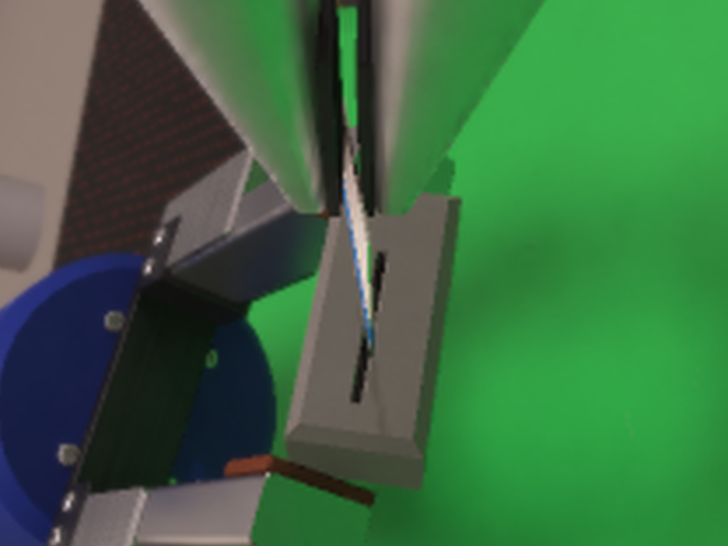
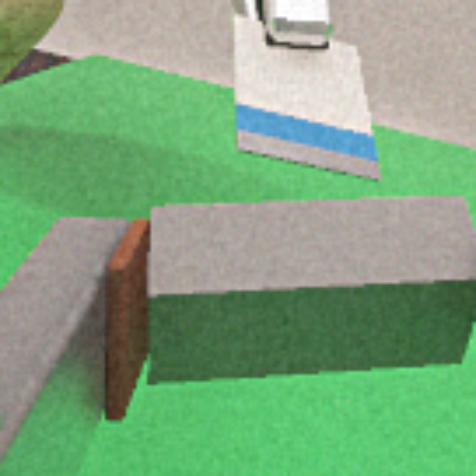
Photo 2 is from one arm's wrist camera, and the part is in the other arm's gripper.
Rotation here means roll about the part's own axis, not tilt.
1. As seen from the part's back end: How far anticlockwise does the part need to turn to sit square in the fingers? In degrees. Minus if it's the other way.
-11
